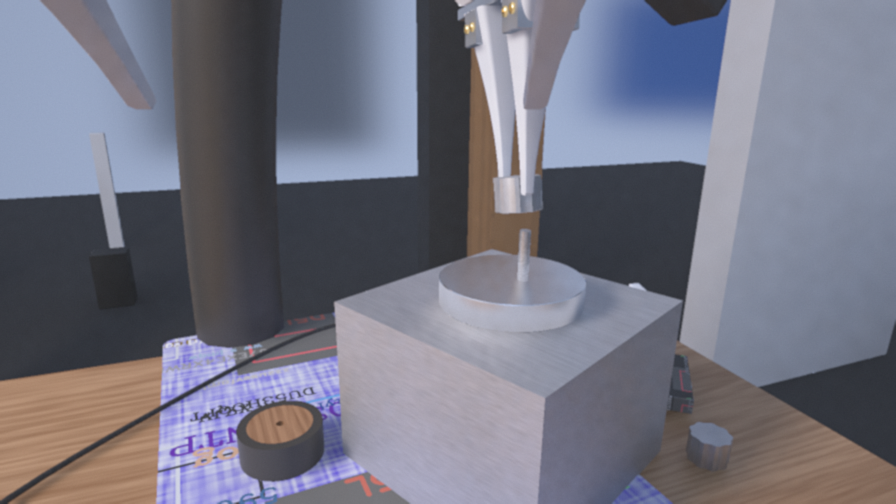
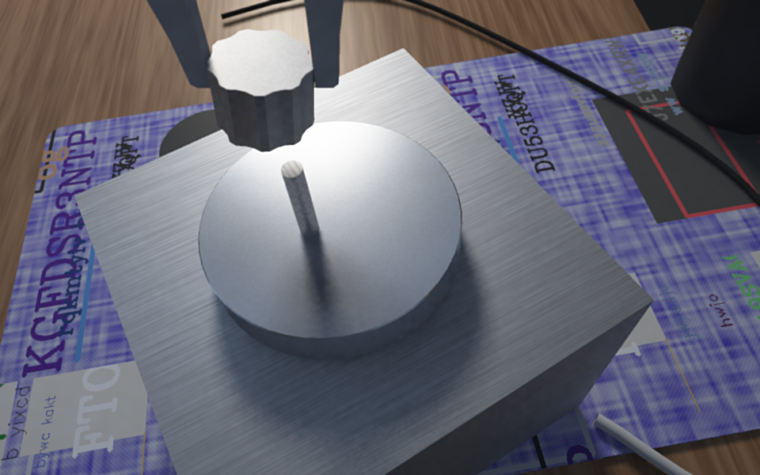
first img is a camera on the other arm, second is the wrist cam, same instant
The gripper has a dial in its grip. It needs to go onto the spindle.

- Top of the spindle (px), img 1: (525,230)
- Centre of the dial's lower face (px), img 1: (518,210)
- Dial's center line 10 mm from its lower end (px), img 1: (517,190)
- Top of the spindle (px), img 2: (291,168)
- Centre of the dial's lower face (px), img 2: (266,118)
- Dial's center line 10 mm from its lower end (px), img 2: (263,86)
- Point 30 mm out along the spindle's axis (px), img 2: (264,78)
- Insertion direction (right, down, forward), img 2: [0.07, 0.55, 0.83]
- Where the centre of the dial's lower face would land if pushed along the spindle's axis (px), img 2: (276,151)
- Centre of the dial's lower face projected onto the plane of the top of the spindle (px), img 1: (517,233)
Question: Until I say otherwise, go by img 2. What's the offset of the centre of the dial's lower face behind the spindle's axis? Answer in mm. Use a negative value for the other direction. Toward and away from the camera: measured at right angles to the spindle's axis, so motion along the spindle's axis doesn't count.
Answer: 7.4
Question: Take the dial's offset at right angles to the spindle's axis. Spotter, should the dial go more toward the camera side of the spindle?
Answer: Yes
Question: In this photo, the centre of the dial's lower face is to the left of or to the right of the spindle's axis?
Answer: Left
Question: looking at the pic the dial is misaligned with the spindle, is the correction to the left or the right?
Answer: to the right
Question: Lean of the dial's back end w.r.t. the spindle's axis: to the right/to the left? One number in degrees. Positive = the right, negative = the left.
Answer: 9.1
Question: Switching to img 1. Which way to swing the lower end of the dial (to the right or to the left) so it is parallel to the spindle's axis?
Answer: Left
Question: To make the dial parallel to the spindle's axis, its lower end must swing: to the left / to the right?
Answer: Left
